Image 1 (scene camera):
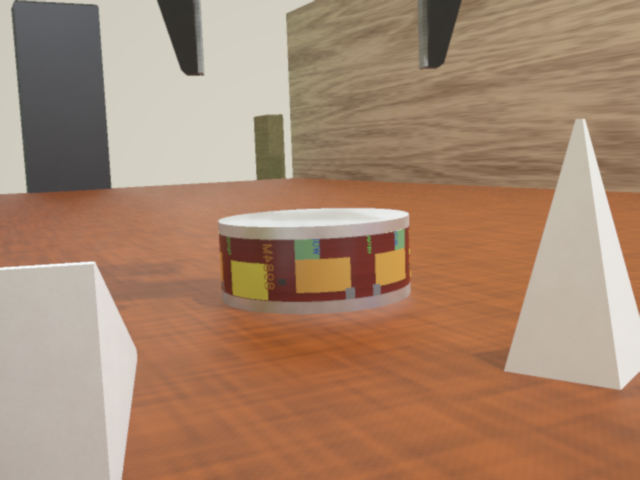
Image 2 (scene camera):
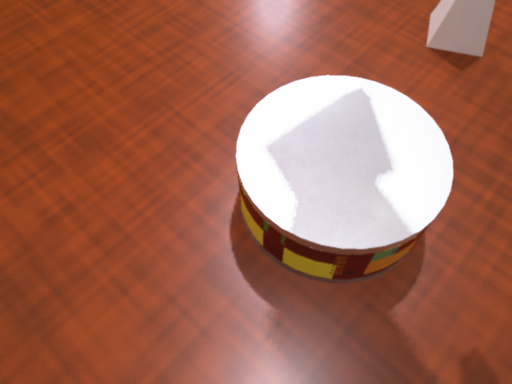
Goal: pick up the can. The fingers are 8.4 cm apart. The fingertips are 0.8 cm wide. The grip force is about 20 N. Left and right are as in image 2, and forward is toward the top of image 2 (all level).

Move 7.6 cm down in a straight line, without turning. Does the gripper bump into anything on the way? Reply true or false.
false
